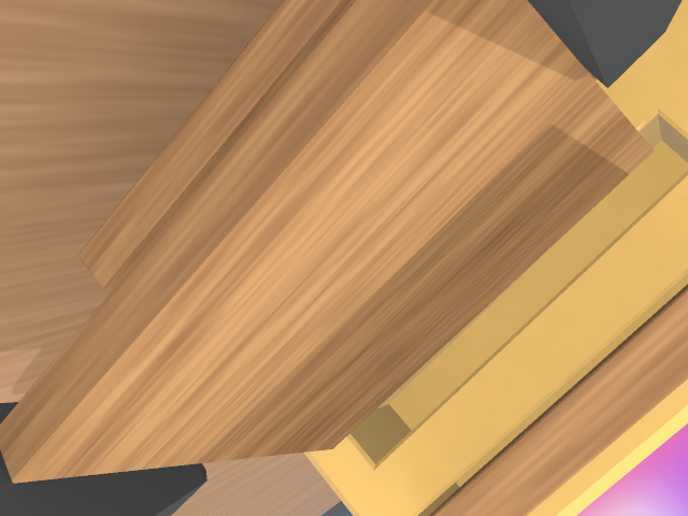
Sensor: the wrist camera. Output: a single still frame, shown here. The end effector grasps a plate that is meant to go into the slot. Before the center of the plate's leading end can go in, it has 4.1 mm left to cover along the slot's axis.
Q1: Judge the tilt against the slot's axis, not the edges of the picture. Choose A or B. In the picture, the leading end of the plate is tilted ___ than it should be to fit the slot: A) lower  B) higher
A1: A

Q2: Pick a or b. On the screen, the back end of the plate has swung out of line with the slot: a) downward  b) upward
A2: b

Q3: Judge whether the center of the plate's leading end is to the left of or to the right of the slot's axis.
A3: Left

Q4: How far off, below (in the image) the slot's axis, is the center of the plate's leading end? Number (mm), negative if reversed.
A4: 0

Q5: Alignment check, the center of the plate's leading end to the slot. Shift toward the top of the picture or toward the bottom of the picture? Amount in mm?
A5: 0 mm

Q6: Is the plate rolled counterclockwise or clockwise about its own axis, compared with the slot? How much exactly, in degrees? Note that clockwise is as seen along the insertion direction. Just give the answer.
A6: 2° clockwise
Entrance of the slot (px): (506, 300)
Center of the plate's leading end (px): (466, 298)
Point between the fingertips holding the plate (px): (349, 263)
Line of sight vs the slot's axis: 12°
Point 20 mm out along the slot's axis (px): (472, 304)
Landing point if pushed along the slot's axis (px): (473, 297)
